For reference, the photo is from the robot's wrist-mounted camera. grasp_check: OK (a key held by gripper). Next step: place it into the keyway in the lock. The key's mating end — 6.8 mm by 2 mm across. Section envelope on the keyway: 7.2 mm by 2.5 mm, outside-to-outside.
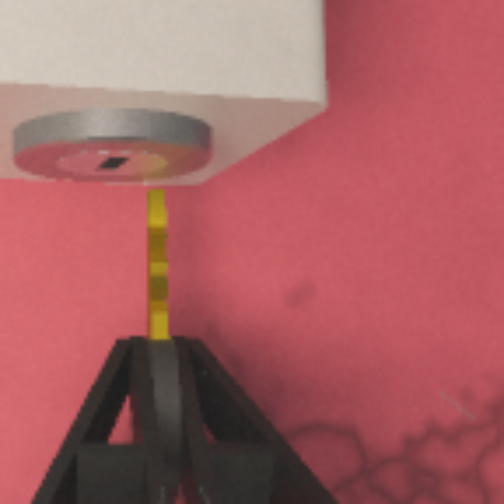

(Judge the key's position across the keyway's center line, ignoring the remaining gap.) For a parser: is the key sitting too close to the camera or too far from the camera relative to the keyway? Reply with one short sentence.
It is too far from the camera.

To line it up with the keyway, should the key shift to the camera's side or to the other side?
the camera's side

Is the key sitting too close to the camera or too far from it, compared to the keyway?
Too far

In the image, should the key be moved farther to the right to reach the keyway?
No

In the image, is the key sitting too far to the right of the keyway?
Yes

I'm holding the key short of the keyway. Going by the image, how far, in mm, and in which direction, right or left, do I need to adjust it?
5.3 mm, left
